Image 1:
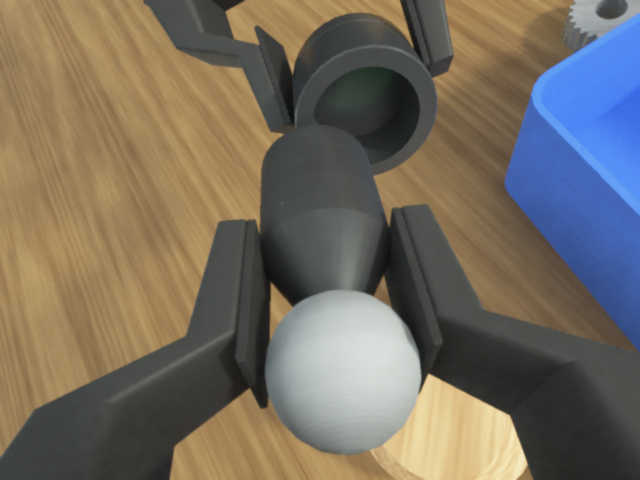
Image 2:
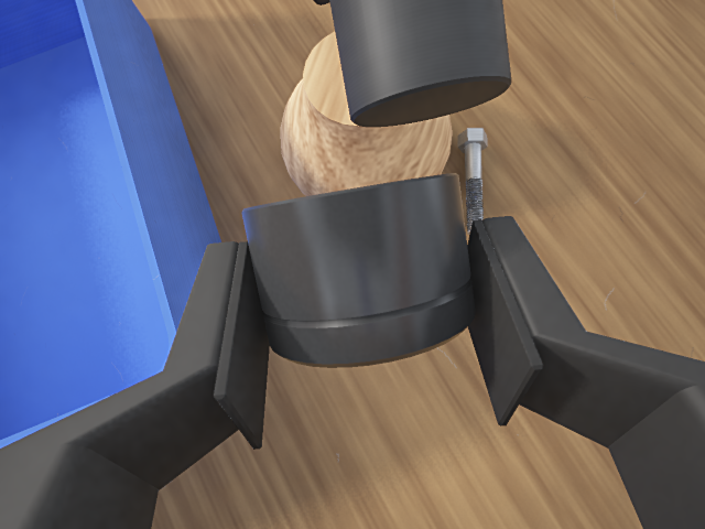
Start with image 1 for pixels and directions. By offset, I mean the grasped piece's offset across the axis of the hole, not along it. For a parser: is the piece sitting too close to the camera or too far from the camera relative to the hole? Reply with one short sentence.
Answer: It is too far from the camera.
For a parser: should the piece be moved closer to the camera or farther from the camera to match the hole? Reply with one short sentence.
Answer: It should be moved closer to the camera.
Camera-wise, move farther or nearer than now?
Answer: Nearer
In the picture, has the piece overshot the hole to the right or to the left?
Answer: It has overshot to the left.
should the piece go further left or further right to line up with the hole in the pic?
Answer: further right
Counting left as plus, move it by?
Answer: -14.8 mm
